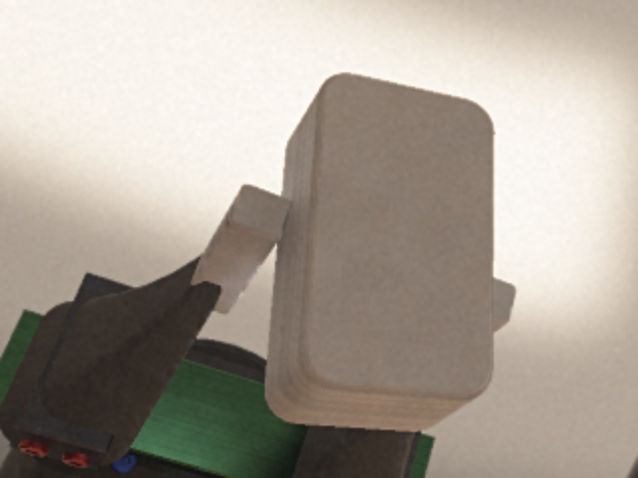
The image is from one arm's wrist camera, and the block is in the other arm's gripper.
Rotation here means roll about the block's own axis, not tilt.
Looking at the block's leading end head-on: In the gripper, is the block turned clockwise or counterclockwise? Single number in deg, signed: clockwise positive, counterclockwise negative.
-14
